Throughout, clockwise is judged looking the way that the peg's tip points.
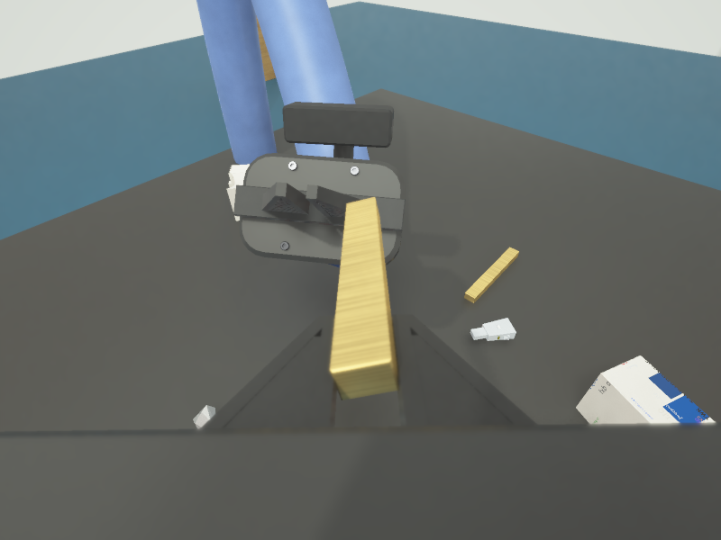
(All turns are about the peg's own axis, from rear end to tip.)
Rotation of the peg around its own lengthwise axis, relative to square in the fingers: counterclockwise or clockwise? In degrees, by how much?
counterclockwise, 13°
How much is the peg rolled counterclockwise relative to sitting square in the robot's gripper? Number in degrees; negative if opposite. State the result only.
13
